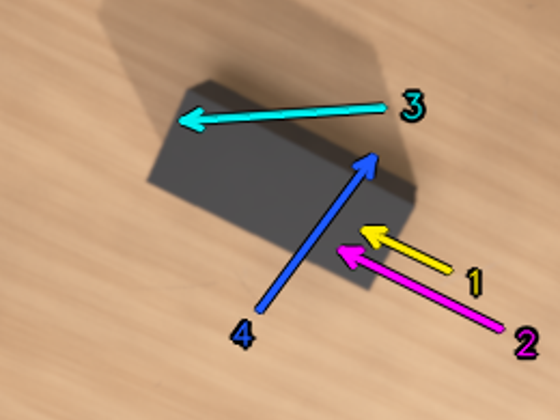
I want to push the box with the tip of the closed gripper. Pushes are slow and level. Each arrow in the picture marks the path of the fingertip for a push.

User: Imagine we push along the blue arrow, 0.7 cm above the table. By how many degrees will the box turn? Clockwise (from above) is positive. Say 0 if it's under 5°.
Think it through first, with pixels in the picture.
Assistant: The push goes from [259, 309] to [373, 157].
In the picture, it goes mostly up.
The center of mass is at [288, 184]. Projected to the push's height, it's at [291, 180].
The push's line passes right of the center of mass.
Pushing up, right of the center of mass, turns it counterclockwise.
Answer: -55
